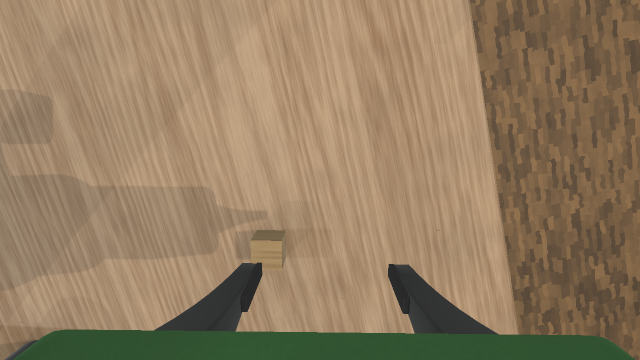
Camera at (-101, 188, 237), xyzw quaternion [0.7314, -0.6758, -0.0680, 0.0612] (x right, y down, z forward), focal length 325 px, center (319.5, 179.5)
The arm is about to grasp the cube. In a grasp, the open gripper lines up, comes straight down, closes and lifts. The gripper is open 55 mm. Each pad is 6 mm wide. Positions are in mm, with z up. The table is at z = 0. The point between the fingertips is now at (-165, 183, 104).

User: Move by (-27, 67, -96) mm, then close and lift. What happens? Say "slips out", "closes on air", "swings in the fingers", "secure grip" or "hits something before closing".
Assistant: hits something before closing

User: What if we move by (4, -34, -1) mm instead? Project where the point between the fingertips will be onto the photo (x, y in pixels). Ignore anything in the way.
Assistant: (402, 266)

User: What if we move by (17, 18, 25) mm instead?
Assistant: (278, 252)

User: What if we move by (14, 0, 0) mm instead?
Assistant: (327, 239)
